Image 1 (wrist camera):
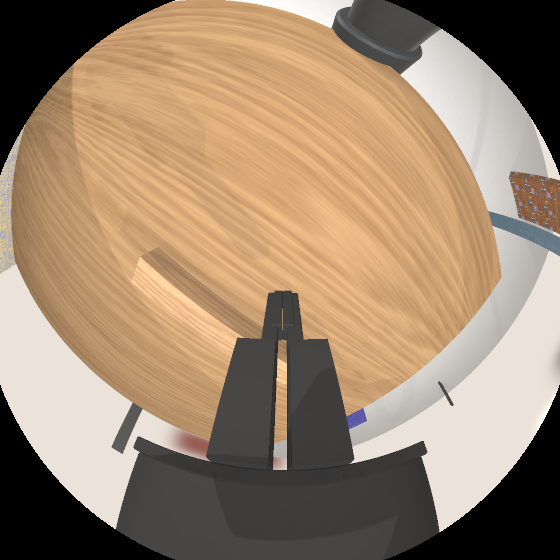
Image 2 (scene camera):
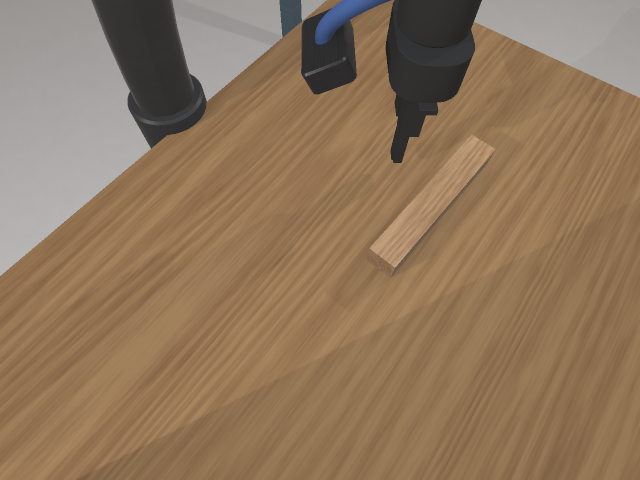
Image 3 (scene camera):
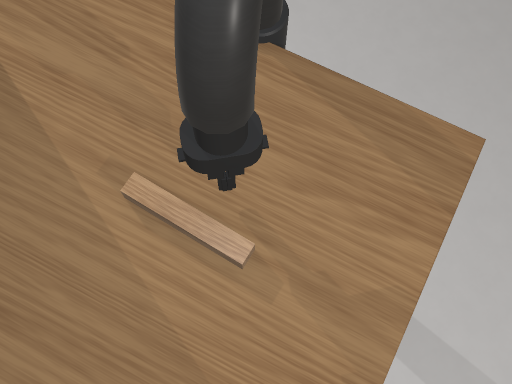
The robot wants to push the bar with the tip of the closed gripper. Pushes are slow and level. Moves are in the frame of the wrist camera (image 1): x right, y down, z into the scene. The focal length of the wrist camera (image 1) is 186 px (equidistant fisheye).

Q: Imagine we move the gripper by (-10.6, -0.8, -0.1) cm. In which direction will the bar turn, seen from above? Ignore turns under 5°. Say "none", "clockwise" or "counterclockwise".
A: counterclockwise
